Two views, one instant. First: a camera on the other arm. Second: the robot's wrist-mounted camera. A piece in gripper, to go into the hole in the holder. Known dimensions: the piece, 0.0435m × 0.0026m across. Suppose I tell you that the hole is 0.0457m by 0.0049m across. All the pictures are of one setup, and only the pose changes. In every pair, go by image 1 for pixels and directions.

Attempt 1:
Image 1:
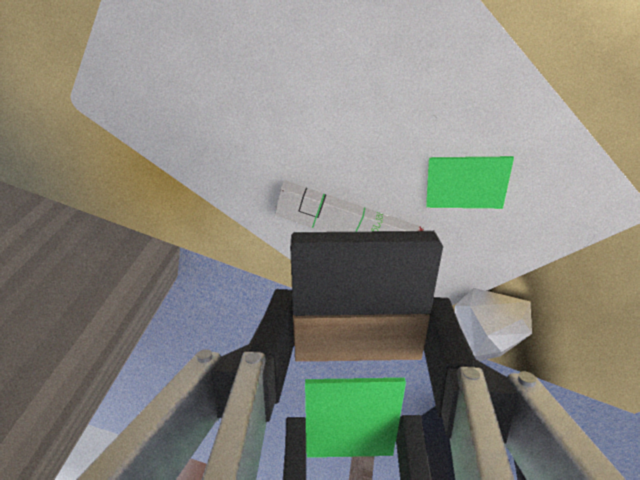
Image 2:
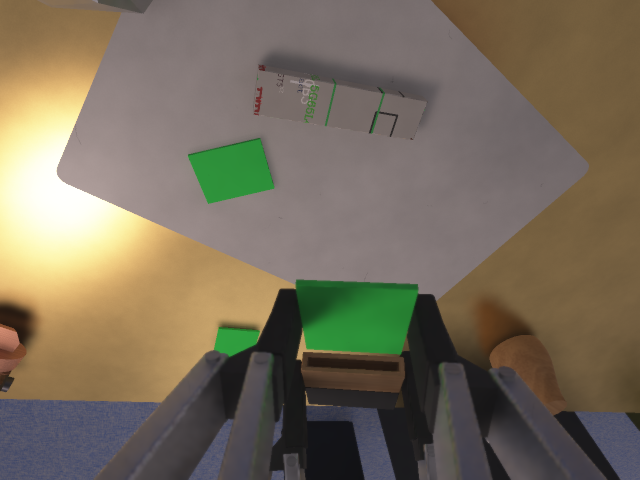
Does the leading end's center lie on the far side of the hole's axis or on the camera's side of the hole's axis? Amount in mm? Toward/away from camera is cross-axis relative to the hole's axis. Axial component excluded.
0 mm
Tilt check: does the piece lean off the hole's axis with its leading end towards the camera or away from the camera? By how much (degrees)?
0°
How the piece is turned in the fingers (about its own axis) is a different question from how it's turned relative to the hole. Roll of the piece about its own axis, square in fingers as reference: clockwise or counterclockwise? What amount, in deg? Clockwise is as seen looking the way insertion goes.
0°
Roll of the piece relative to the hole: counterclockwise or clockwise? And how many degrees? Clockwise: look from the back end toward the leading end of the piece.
0°
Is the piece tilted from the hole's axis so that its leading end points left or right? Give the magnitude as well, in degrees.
0°

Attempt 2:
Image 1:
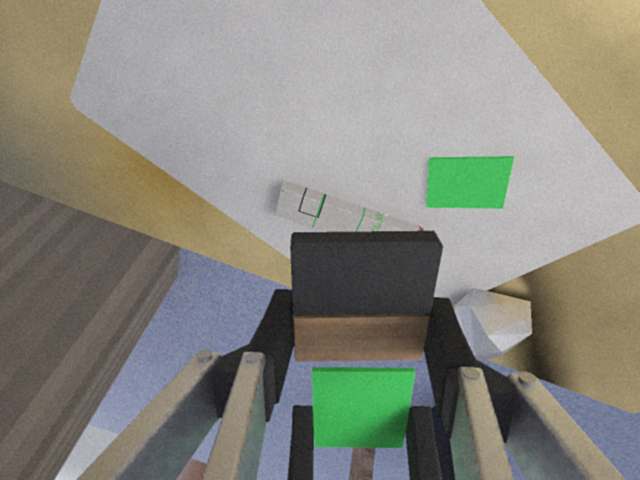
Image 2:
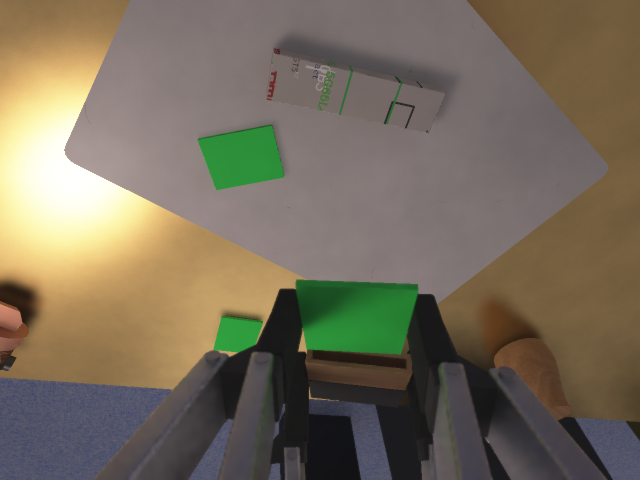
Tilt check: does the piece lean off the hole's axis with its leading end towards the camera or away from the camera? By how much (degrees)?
1° towards
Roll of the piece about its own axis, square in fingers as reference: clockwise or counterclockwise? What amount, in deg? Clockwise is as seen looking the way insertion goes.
0°
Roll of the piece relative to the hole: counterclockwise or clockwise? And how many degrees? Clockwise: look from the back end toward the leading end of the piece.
2° counterclockwise
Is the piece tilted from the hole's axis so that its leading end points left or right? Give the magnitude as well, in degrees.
1° left

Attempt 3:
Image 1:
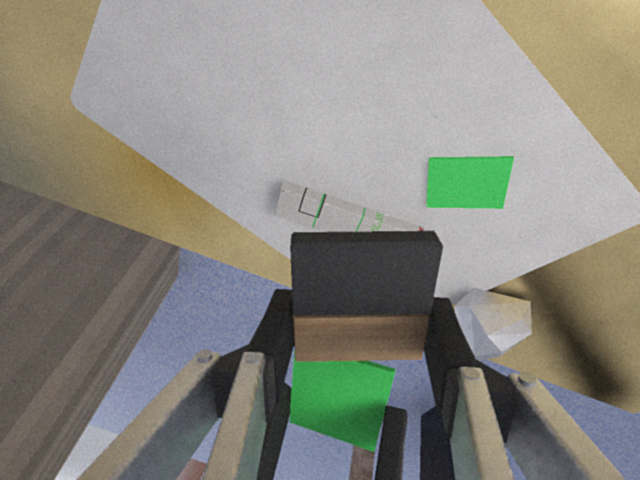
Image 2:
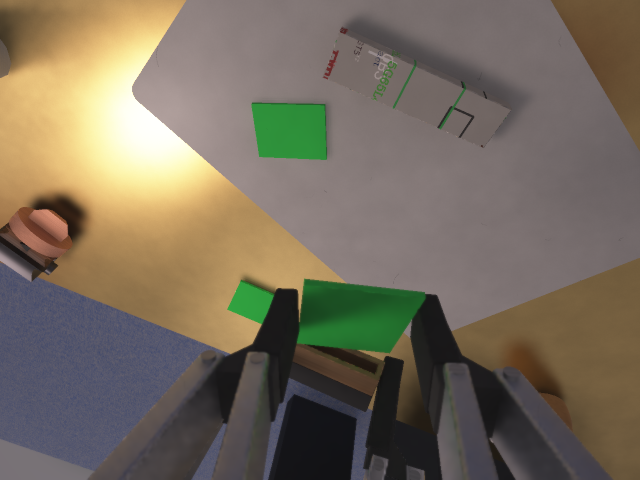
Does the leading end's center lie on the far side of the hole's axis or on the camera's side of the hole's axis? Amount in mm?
2 mm to the far side
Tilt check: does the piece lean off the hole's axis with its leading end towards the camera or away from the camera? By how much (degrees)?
1° away
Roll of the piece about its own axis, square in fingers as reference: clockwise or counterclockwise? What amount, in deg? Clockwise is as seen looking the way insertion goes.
0°
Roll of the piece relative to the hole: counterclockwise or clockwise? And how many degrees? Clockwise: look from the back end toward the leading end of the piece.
19° counterclockwise
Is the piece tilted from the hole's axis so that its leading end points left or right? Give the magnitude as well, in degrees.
4° right

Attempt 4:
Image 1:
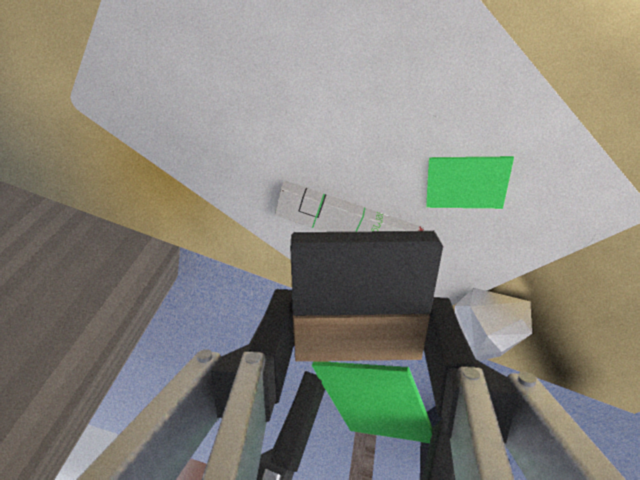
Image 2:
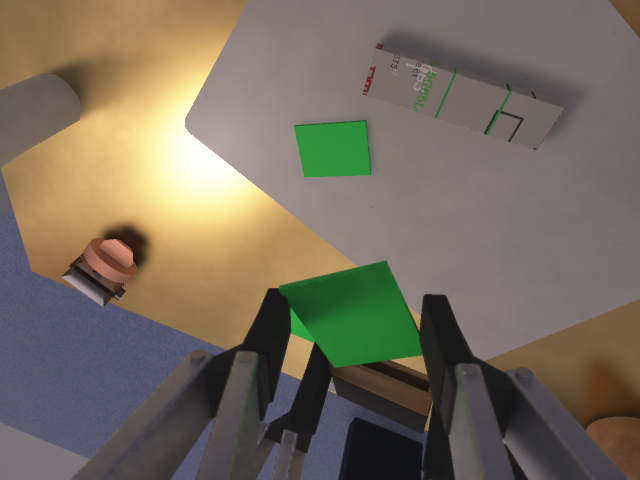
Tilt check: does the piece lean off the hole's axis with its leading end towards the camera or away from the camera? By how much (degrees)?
6° towards
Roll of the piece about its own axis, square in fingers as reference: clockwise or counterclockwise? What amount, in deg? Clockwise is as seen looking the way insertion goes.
2° clockwise
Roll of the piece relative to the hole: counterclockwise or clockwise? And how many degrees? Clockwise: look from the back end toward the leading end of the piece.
22° counterclockwise
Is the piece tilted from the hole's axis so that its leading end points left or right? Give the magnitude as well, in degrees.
20° left
